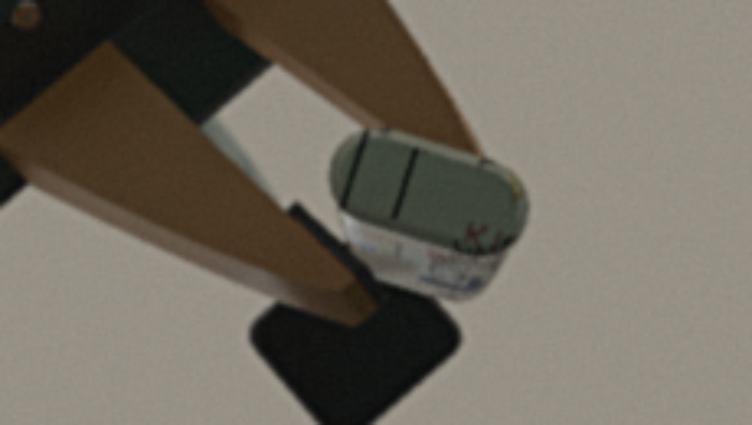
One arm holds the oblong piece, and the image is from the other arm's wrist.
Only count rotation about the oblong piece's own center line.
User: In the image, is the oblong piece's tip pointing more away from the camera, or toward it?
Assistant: toward

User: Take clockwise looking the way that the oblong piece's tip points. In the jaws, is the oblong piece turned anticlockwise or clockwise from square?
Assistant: clockwise

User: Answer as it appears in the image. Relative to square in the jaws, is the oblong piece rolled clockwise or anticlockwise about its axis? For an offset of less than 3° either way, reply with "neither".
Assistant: anticlockwise

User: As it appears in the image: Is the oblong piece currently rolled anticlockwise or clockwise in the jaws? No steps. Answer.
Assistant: anticlockwise
